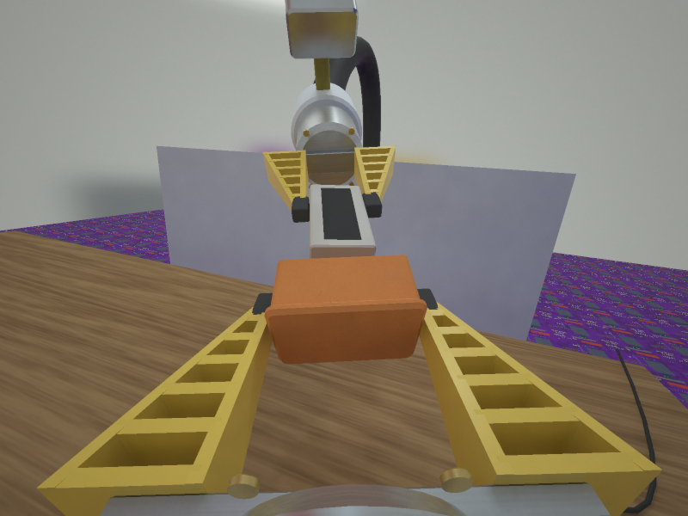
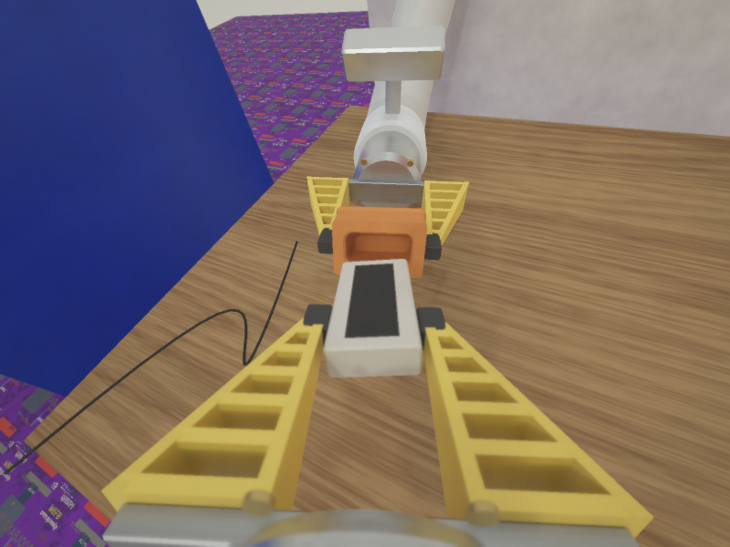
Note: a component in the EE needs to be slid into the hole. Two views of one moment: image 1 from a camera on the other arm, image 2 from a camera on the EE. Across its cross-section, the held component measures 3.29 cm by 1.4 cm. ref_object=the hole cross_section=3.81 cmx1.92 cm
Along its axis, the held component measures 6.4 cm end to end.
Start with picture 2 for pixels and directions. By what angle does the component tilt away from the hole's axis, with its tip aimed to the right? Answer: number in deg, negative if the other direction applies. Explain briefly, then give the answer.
Tip at [375, 271]
50 mm back along its center line: [373, 335]
If it were straight, that would be at [368, 331]
The difference has a component of 5.7 px to the right
At about 2.67 px/mm, that's 5.7 / 2.67 = 2.1 mm
Its rear end leans asin(2.1 / 50) = 2° that way, so its tip points to the left
=> -2

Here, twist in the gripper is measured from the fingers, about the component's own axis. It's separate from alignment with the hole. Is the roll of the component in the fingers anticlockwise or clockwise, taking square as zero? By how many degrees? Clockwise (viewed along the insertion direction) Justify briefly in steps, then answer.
Across its tip, its midline runs from [345, 273] to [405, 270]
Square in the fingers, that would run from [345, 271] to [405, 272]
So it's rolled about 5° anticlockwise
=> Anticlockwise, 5 deg

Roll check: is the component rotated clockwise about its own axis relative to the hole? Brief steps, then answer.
Across its tip, its midline runs from [345, 273] to [405, 270]
Matched to the hole, that would run from [345, 271] to [405, 272]
So it's rolled about 5° anticlockwise
=> No

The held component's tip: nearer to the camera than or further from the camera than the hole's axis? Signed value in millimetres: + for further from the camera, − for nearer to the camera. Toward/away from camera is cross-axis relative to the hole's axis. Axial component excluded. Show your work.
Picture 2: tip at [375, 271], hole at [378, 250]
Picture 1: tip at [342, 256], hole at [343, 285]
Let g be the gap along the axis, d the offset away from picture 2's camera, and s the offset to the right in picture 2
s ≈ -0.4 mm
In picture 2 it looks 11.2 mm out along the axis: 0.38 g + 0.92 d = 11.2
In picture 1 it looks 14.2 mm out along the axis: 0.75 g - 0.66 d - 0.03 s = 14.2
Solving: g = 21.7 mm, d = 3.2 mm
=> 3.2
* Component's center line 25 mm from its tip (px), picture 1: [339, 228]
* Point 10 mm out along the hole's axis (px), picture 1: [342, 269]
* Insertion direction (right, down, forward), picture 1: [0.05, 0.69, -0.73]
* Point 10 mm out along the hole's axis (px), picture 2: [377, 257]
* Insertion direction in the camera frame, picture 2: [0.08, -0.45, 0.89]
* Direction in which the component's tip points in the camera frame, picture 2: [0.04, -0.48, 0.87]
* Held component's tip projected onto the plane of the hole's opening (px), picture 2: [377, 255]
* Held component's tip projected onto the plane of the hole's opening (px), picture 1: [345, 289]

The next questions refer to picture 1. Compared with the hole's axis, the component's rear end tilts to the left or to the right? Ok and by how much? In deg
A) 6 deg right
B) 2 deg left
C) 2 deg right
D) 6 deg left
B

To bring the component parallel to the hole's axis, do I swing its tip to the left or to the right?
Left
